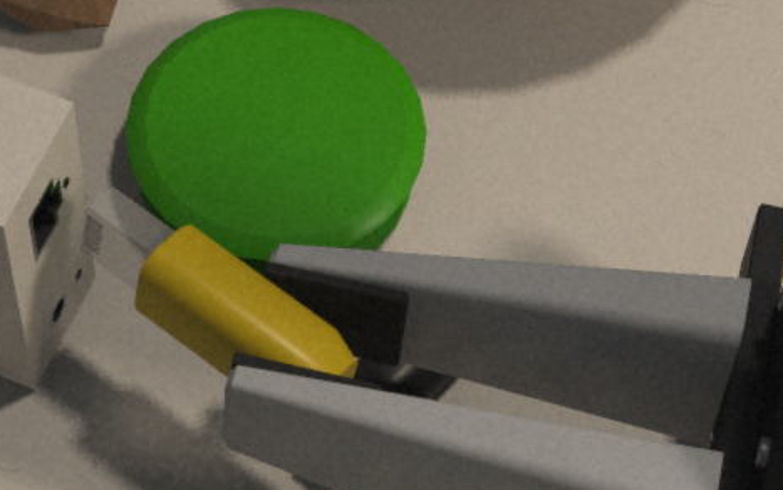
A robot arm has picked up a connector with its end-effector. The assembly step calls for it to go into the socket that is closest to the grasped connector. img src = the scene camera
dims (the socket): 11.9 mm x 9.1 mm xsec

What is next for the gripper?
Swing the connector's tail end 14° up in the image and 7° farther from the camera, pivoting on its tip. Roll it 14° counterclockwise, as seen from its tail end. Move the connector 3.7 mm down in the image and 4.2 mm closer to the camera. Then push it straight in.

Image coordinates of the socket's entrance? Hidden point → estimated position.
(43, 220)

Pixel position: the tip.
(95, 217)

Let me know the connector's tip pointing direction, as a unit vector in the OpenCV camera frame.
[-0.78, -0.58, 0.24]

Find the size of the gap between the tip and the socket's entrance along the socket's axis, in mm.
7.2 mm

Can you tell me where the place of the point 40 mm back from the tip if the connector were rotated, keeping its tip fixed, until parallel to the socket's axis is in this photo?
(308, 298)

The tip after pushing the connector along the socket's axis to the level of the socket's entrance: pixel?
(57, 203)
